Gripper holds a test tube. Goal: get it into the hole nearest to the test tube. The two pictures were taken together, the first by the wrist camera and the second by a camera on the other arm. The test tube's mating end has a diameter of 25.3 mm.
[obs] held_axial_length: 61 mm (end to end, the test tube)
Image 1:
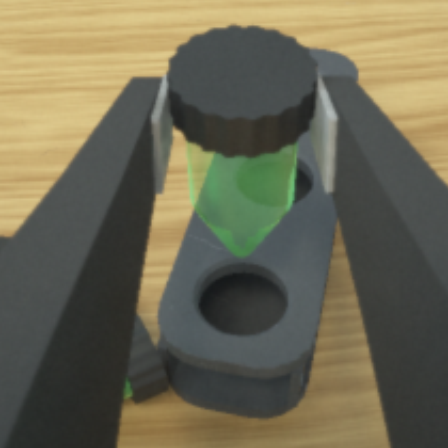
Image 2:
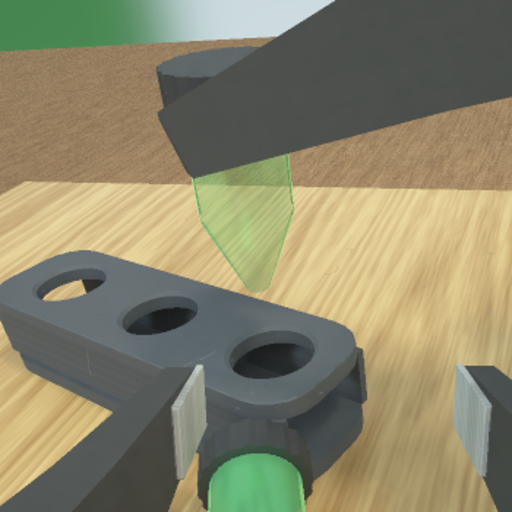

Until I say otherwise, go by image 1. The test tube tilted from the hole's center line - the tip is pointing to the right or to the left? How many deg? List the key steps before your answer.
Tip at [241, 247]
50 mm back along its center line: [242, 107]
If it were straight, that would be at [242, 102]
The difference has a component of 0.0 px to the right
At about 4.59 px/mm, that's 0.0 / 4.59 = 0.0 mm
Its back end leans asin(0.0 / 50) = 0° that way
Answer: 0 deg
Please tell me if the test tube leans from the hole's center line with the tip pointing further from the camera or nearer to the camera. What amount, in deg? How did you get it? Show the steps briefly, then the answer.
Tip at [241, 247]
50 mm back along its center line: [242, 107]
If it were straight, that would be at [242, 102]
The difference has a component of 5.2 px nearer to the camera
At about 2.9 px/mm, that's 5.2 / 2.9 = 1.8 mm
Its back end leans asin(1.8 / 50) = 2° that way, so its tip points further from the camera
Answer: 2 deg further
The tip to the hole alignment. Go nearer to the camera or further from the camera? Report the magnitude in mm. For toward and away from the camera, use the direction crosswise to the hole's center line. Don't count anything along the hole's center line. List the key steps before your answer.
Image 1: tip at [241, 247], hole at [243, 295]
Image 2: tip at [258, 287], hole at [271, 350]
Let g be the gap along the axis, d the offset away from image 1's camera, and s the offset to the right in image 1
s ≈ -0.5 mm
In image 1 it looks 12.9 mm out along the axis: 0.58 g + 0.82 d = 12.9
In image 2 it looks 18.5 mm out along the axis: 0.83 g + 0.31 d + 0.46 s = 18.5
Solving: g = 22.7 mm, d = -0.3 mm
Answer: 0.3 mm further
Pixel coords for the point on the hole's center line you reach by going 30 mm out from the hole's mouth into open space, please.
[243, 229]
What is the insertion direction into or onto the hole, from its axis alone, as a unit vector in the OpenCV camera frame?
[-0.01, 0.81, 0.58]
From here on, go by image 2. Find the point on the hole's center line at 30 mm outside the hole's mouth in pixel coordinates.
[254, 262]
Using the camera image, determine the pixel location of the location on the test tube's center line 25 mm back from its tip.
[246, 205]
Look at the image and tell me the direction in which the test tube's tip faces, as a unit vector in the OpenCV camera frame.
[0.07, 0.81, 0.58]
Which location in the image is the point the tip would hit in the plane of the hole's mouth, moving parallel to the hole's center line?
[270, 351]
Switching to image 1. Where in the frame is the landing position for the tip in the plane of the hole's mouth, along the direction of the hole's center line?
[241, 295]
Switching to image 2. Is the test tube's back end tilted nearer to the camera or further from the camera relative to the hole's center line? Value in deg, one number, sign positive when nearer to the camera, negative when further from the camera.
1
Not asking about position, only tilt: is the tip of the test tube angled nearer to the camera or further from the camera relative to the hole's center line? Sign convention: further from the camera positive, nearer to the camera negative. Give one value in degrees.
1
